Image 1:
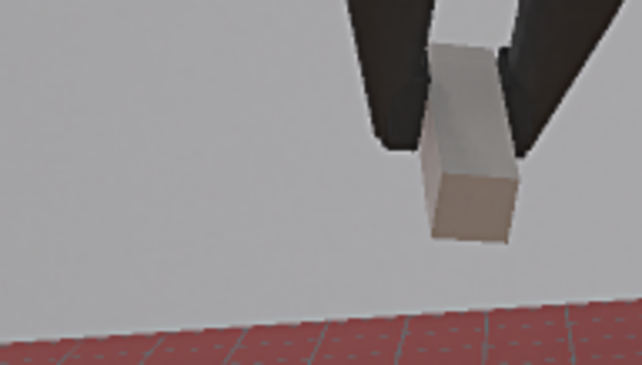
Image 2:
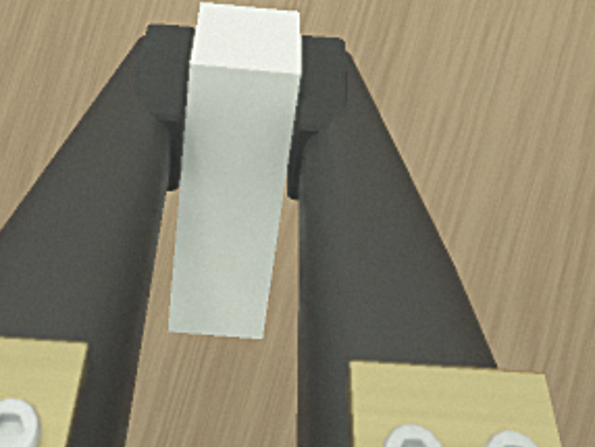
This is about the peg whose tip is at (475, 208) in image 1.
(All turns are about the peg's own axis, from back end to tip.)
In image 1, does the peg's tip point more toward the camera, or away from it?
Toward
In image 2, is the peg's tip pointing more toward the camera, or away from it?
Away
